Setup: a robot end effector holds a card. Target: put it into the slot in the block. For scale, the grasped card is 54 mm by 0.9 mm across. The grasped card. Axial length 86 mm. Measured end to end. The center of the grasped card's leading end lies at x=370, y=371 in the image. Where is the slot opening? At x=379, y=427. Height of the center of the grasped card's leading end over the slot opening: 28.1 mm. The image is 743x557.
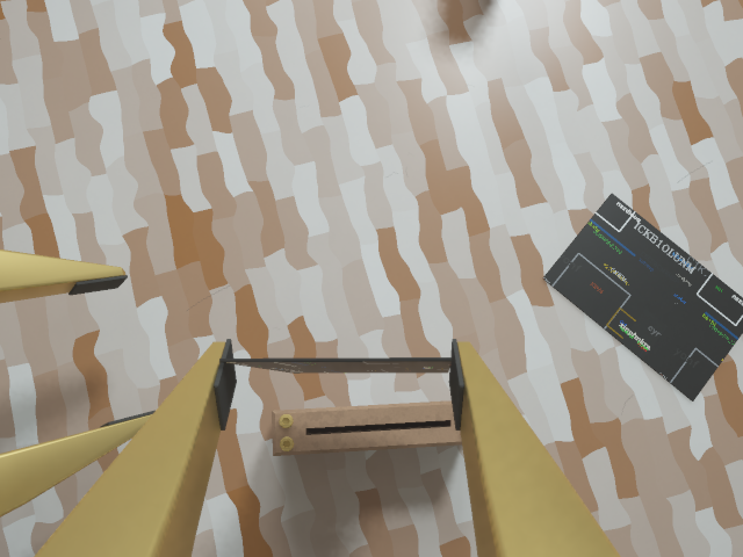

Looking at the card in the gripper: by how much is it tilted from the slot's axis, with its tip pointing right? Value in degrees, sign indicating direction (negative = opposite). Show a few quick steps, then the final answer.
Tip at x=370, y=371
50 mm back along its center line: x=352, y=366
If it were straight, that would be at x=380, y=360
The difference has a component of 27.7 px left
At about 3.57 px/mm, that's 27.7 / 3.57 = 7.8 mm
Its rear end leans asin(7.8 / 50) = 9° that way, so its tip points right
=> 9
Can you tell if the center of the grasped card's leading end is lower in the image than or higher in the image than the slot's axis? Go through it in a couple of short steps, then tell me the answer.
Tip at x=370, y=371, slot at x=379, y=427
Gap along the axis ≈ 28.1 mm
Pushed straight in, it lands at x=366, y=376
Its miss has a component of 51.2 px up in the image
Scale that way ≈ 2.64 px/mm
Offset = 51.2 / 2.64 = 19.4 mm
=> higher
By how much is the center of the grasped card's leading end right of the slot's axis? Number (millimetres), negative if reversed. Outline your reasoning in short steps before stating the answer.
Tip at x=370, y=371, slot at x=379, y=427
Gap along the axis ≈ 28.1 mm
Pushed straight in, it lands at x=366, y=376
Its miss has a component of 13.0 px left
Scale that way ≈ 2.6 px/mm
Offset = 13.0 / 2.6 = 5.0 mm
=> -5.0
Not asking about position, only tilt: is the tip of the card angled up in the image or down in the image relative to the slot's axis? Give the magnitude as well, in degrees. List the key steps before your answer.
Tip at x=370, y=371
50 mm back along its center line: x=352, y=366
If it were straight, that would be at x=380, y=360
The difference has a component of 5.2 px down in the image
At about 3.59 px/mm, that's 5.2 / 3.59 = 1.4 mm
Its rear end leans asin(1.4 / 50) = 2° that way, so its tip points up in the image
=> up, 2°
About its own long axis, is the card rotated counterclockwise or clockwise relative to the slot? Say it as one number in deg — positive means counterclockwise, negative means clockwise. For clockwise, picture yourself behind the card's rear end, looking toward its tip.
-3
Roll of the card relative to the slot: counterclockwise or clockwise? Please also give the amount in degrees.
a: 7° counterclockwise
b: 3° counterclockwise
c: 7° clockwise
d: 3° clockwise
d
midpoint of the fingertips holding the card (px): x=342, y=360
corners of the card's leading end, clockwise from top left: x=297, y=370, x=444, y=370, x=444, y=373, x=297, y=373
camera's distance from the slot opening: 27.9 cm
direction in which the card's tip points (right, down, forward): [0.10, 0.16, 0.98]
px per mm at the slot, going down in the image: 2.7
